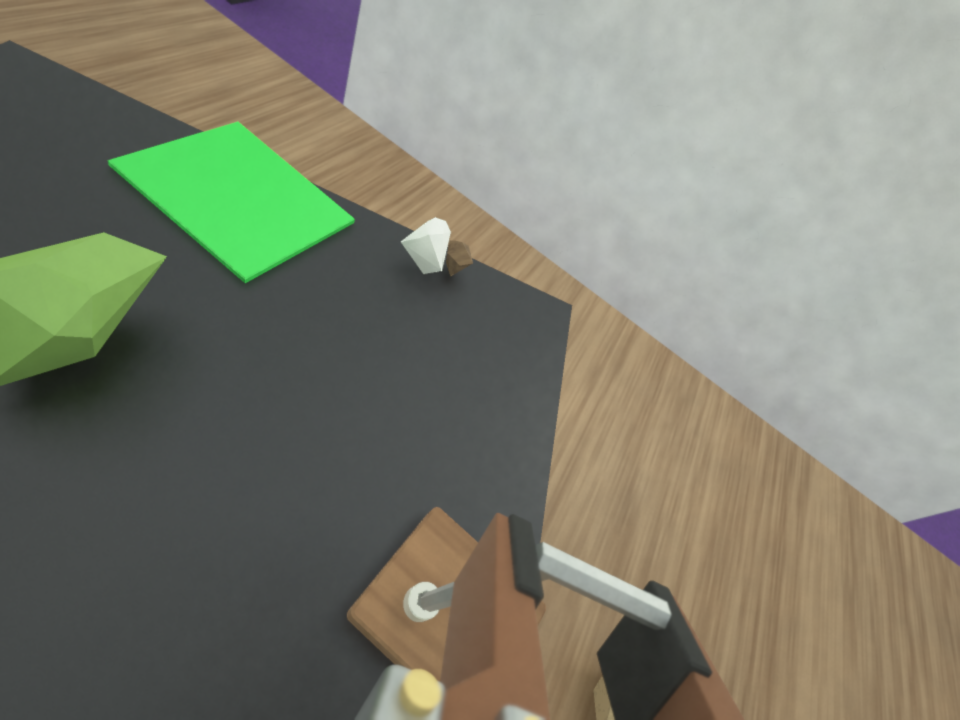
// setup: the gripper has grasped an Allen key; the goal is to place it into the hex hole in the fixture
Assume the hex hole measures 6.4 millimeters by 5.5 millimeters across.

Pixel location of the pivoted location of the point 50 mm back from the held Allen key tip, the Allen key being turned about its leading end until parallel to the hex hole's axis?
[488, 573]
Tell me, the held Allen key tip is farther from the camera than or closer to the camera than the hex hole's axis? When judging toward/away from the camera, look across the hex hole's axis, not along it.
closer
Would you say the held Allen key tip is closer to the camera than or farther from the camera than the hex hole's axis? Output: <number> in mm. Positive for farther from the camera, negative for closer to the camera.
-4
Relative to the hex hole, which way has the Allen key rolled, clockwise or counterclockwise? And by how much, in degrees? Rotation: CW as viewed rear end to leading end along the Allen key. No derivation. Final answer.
counterclockwise, 18°
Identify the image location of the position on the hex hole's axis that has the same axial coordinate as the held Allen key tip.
[438, 593]
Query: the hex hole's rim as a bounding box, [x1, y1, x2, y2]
[417, 590, 433, 609]
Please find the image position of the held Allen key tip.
[428, 602]
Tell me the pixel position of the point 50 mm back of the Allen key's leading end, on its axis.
[492, 580]
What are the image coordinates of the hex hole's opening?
[425, 600]
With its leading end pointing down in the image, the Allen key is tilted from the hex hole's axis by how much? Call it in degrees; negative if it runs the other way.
-2
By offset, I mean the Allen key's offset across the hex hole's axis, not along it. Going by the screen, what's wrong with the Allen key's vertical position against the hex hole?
It's low
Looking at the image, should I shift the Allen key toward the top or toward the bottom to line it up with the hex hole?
Shift it toward the top of the image.
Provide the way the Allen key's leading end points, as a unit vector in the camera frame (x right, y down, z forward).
[-0.39, 0.49, 0.78]
